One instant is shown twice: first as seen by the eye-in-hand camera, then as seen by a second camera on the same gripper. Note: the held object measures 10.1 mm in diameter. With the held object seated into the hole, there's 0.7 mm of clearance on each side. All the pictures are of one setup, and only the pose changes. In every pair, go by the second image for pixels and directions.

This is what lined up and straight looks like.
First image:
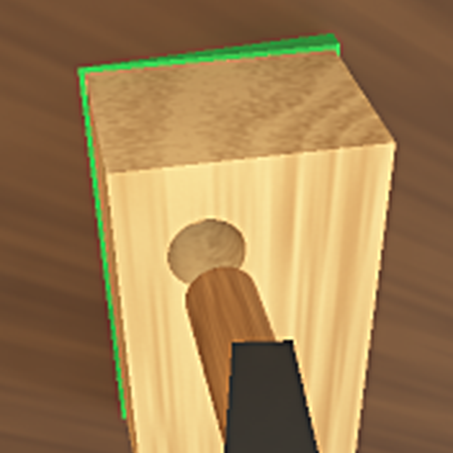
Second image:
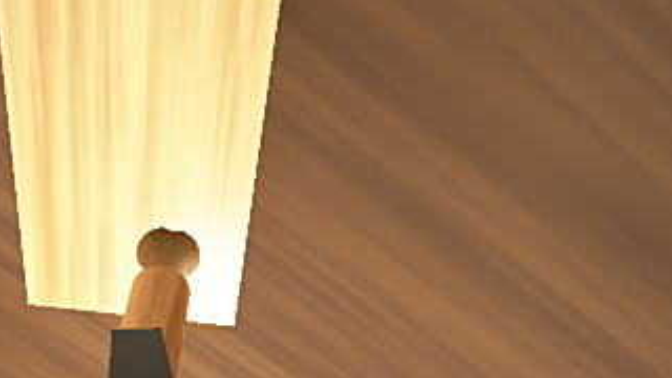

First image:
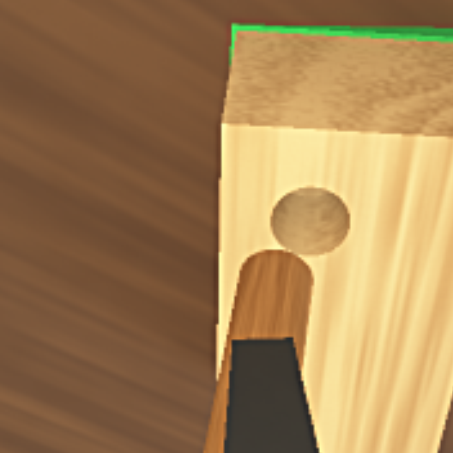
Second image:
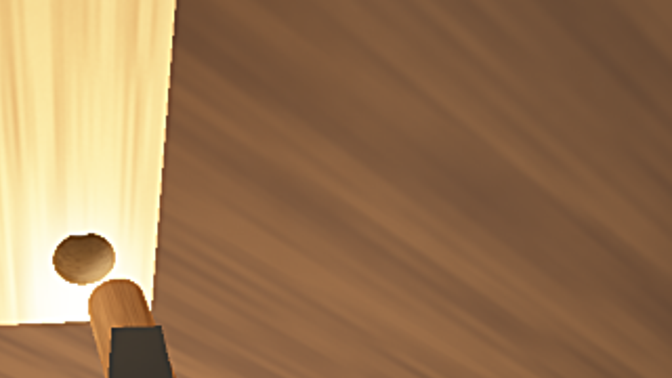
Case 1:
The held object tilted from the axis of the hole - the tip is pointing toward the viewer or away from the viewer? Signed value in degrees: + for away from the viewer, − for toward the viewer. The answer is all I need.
5.2

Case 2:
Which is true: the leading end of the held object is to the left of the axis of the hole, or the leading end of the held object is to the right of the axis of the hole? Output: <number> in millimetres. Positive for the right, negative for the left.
4.3
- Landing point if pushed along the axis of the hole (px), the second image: (107, 257)

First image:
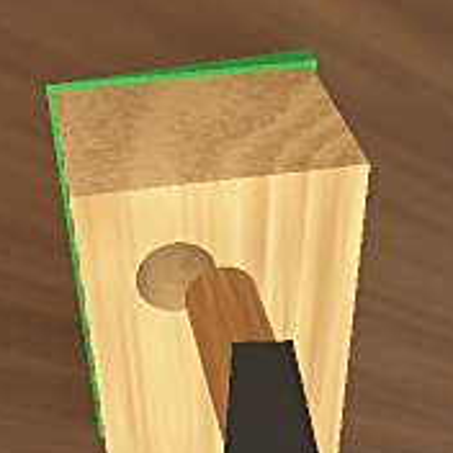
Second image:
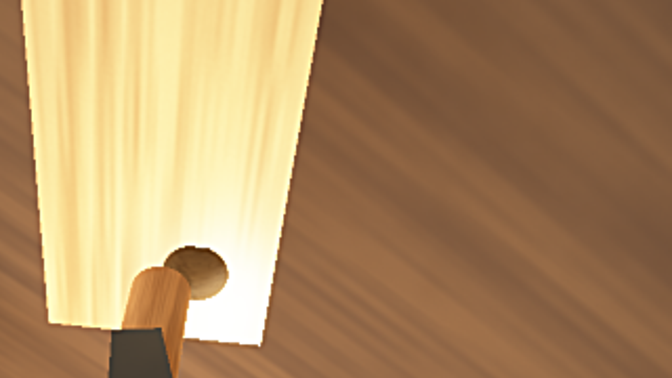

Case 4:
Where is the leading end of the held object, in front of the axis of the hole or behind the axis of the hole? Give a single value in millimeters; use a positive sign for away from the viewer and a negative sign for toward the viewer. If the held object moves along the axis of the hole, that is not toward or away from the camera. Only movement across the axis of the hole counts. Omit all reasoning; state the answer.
0.5

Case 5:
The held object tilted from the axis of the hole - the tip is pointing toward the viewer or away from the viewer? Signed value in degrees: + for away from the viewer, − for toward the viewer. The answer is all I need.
0.1

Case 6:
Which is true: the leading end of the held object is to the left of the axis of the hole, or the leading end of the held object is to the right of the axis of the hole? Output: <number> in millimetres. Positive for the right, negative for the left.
-5.1
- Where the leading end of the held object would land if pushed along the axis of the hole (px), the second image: (165, 271)

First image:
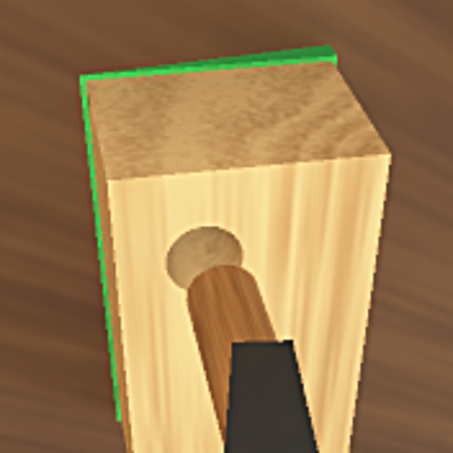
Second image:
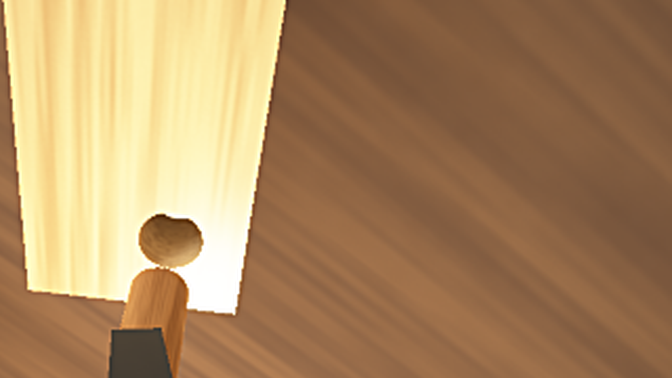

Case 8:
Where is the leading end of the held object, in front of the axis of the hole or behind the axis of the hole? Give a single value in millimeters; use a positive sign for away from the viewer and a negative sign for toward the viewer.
2.3

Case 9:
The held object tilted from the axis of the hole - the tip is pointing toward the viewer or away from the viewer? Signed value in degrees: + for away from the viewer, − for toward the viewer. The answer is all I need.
0.6

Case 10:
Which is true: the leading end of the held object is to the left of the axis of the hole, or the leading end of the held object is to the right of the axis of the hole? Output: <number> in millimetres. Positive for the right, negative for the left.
-0.1
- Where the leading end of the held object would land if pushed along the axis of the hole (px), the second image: (168, 251)

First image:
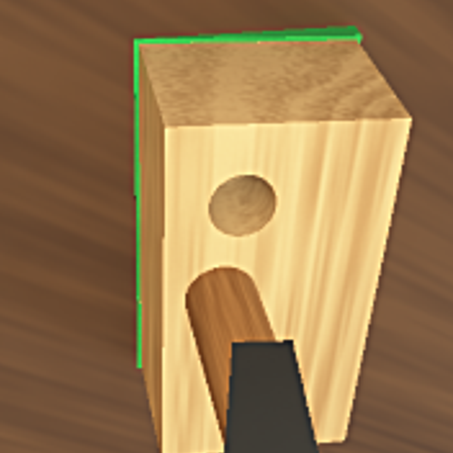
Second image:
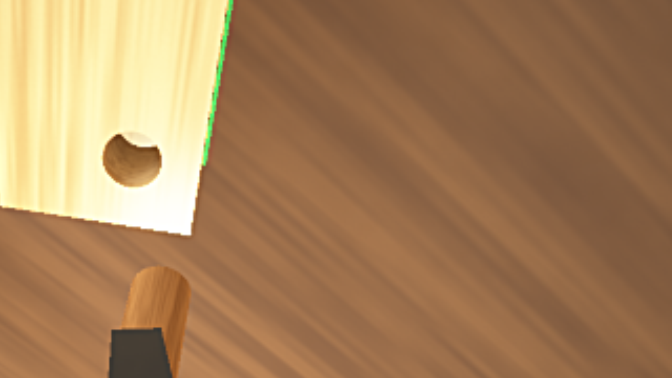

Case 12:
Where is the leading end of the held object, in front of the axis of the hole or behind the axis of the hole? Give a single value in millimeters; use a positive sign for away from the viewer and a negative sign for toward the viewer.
4.1

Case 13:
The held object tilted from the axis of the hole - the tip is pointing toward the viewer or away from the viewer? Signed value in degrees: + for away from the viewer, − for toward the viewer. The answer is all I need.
0.0

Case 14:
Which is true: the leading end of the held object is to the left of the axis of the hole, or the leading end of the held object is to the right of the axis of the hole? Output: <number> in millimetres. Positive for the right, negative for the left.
10.7
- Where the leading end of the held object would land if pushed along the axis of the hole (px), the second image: (181, 193)
